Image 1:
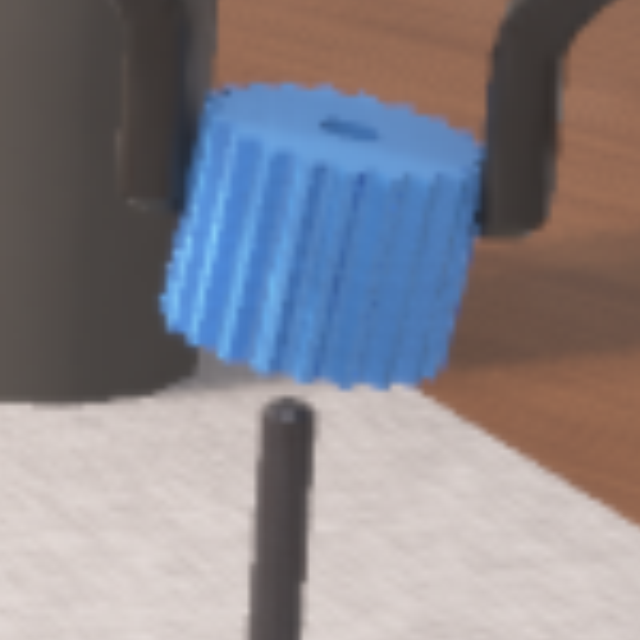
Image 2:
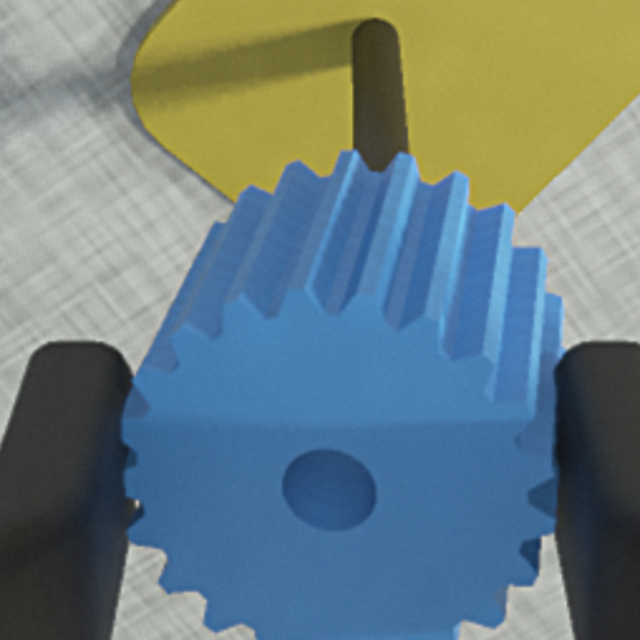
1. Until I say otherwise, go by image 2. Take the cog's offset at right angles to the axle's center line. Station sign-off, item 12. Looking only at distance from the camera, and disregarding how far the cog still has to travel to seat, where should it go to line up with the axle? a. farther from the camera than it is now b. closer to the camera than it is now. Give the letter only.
a
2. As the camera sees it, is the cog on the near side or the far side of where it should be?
the near side
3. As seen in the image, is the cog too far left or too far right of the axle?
Too far left
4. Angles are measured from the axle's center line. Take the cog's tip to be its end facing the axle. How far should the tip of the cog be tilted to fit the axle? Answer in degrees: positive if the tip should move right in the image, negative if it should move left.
-9°
